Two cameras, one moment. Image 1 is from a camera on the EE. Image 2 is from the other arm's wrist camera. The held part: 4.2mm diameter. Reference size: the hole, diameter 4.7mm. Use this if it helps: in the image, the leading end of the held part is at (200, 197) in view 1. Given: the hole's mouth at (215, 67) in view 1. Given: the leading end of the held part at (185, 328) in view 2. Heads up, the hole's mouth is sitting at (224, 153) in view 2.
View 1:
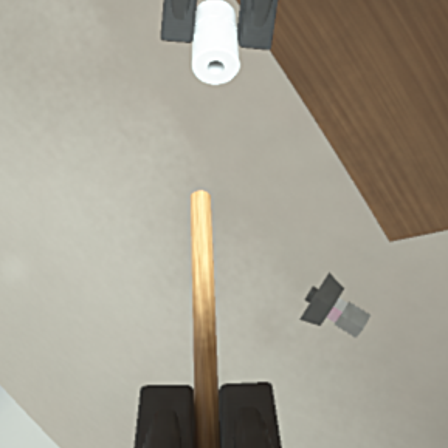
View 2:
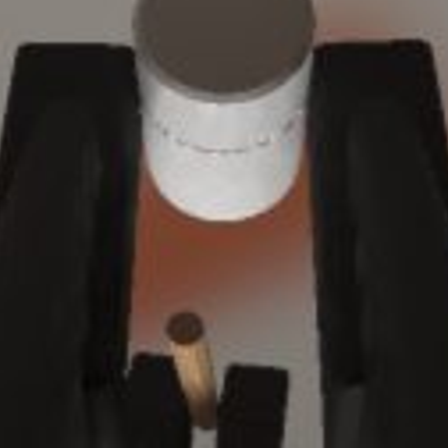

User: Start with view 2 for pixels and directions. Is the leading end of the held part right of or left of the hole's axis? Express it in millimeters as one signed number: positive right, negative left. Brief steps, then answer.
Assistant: Tip at (185, 328), hole at (224, 153)
Gap along the axis ≈ 46.5 mm
Pushed straight in, it lands at (172, 179)
Its miss has a component of 52.5 px left
Scale that way ≈ 12.33 px/mm
Offset = 52.5 / 12.33 = 4.3 mm
Final answer: -4.3
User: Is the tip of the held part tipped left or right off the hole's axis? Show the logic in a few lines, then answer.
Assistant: Tip at (185, 328)
50 mm back along its center line: (205, 411)
If it were straight, that would be at (193, 418)
The difference has a component of 13.1 px right
At about 7.18 px/mm, that's 13.1 / 7.18 = 1.8 mm
Its rear end leans asin(1.8 / 50) = 2° that way, so its tip points left
Final answer: Left
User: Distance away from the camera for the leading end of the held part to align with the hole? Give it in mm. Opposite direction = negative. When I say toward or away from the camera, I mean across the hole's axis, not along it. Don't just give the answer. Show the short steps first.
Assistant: View 2: tip at (185, 328), hole at (224, 153)
View 1: tip at (200, 197), hole at (215, 67)
Let g be the gap along the axis, d the offset away from view 2's camera, and s the offset to the right in view 2
s ≈ -4.3 mm
In view 2 it looks 20.2 mm out along the axis: 0.39 g - 0.92 d - 0.04 s = 20.2
In view 1 it looks 26.7 mm out along the axis: 0.63 g + 0.77 d + 0.15 s = 26.7
Solving: g = 46.1 mm, d = -2.2 mm
Final answer: 2.2
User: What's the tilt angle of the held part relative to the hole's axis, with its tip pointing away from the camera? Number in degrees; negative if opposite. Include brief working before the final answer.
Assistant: Tip at (185, 328)
50 mm back along its center line: (205, 411)
If it were straight, that would be at (193, 418)
The difference has a component of 6.2 px away from the camera
At about 6.52 px/mm, that's 6.2 / 6.52 = 1.0 mm
Its rear end leans asin(1.0 / 50) = 1° that way, so its tip points towards the camera
Final answer: -1
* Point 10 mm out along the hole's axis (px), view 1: (216, 91)
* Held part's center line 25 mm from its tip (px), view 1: (203, 304)
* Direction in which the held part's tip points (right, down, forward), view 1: [0.00, -0.74, 0.68]
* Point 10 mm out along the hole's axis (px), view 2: (224, 195)
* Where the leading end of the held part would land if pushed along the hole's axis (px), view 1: (201, 58)
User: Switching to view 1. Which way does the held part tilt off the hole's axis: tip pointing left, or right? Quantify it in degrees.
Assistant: 2° left
